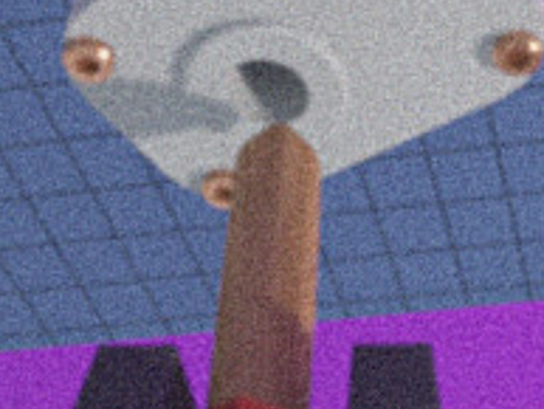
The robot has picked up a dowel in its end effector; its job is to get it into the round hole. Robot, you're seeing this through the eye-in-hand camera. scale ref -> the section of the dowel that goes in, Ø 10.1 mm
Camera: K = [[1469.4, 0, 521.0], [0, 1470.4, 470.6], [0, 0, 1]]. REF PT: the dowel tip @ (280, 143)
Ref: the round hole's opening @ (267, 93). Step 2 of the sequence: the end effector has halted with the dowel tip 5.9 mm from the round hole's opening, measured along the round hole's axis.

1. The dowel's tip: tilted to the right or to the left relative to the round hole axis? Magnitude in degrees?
left, 1°
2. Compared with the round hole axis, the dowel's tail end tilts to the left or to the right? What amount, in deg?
right, 1°
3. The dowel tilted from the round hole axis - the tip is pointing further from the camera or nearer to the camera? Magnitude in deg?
further, 15°
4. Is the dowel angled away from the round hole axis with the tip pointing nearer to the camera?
no
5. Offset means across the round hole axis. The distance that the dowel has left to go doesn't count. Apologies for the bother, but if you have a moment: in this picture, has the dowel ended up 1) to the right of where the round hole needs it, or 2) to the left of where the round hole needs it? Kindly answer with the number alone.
1
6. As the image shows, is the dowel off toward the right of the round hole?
Yes
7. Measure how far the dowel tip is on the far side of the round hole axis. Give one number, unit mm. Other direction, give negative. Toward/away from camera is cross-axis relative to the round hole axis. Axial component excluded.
2.2
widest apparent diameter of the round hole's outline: 88 px
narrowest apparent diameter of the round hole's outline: 64 px
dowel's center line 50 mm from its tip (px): (259, 400)
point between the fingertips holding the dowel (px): (276, 392)
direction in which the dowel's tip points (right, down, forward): [-0.08, -0.66, 0.74]
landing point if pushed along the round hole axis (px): (284, 109)
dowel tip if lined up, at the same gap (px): (262, 126)
